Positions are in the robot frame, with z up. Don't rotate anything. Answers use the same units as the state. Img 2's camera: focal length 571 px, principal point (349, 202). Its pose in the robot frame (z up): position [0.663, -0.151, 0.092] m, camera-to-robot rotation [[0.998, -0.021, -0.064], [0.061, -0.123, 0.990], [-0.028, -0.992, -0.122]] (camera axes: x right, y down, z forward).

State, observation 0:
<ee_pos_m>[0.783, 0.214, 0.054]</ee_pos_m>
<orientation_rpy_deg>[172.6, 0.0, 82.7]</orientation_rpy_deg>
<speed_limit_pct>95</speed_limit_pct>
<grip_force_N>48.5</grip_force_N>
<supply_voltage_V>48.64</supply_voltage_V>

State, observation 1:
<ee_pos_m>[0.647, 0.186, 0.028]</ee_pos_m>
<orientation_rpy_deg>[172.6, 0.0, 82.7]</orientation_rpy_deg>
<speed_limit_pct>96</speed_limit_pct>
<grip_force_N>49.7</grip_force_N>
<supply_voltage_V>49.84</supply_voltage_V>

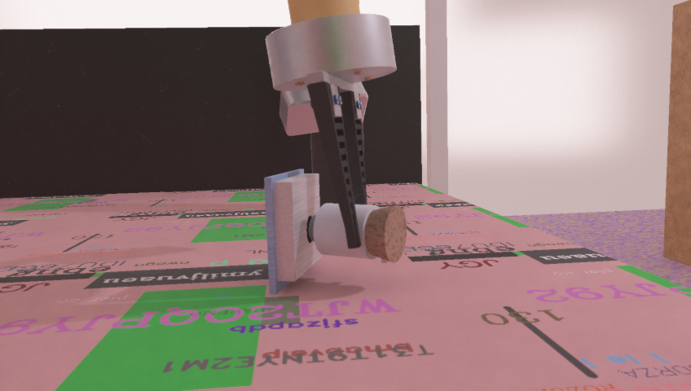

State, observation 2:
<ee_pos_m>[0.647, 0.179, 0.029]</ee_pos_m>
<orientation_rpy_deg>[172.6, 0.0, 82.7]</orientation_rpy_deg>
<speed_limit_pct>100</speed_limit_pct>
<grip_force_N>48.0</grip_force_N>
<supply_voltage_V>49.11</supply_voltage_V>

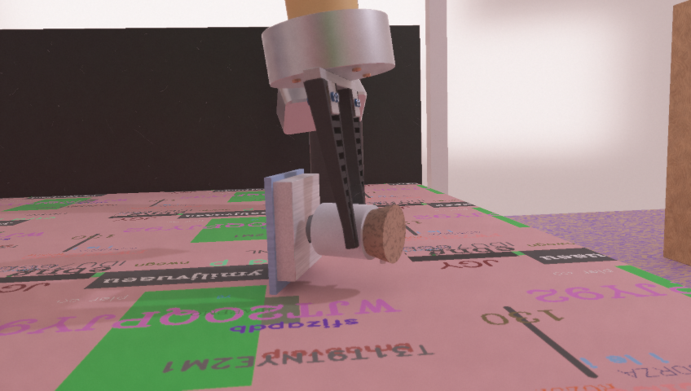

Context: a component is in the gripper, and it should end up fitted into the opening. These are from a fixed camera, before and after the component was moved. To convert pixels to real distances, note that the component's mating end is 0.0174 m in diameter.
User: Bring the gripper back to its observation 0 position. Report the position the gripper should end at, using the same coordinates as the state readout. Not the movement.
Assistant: [0.783, 0.214, 0.054]
